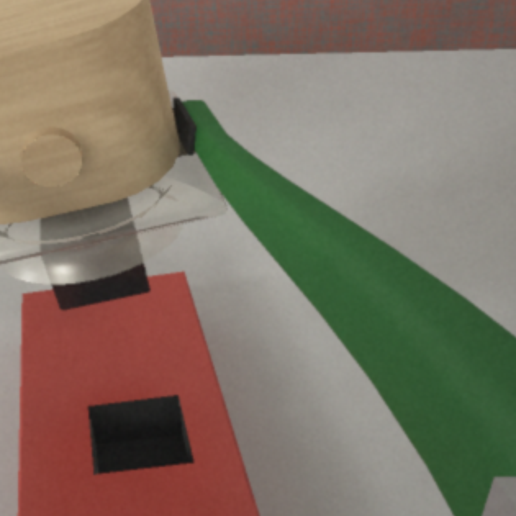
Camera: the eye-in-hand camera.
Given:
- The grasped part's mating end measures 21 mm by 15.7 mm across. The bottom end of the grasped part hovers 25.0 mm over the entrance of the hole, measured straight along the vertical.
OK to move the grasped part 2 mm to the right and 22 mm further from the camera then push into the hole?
Not yet. That move goes the wrong way. Tilt the grasped part's top 6 degrees to the right, pivoting on its tip. Shift the grasped part 2 mm to the right and 22 mm nearer to the camera. Then slide it straight in.
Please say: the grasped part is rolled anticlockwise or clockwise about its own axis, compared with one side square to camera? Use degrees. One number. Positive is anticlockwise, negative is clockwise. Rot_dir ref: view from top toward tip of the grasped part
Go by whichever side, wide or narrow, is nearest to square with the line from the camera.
-7
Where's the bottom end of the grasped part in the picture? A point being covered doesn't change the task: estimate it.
[102, 278]
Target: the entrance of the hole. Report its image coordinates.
[138, 432]
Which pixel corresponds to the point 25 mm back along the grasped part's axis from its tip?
[77, 195]
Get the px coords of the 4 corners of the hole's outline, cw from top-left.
[87, 405], [178, 394], [194, 463], [93, 474]
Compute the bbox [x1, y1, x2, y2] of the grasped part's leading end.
[60, 247, 149, 310]
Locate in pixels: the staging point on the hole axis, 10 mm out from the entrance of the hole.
[133, 403]
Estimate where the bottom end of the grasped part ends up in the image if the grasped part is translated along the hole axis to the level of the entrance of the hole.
[114, 351]
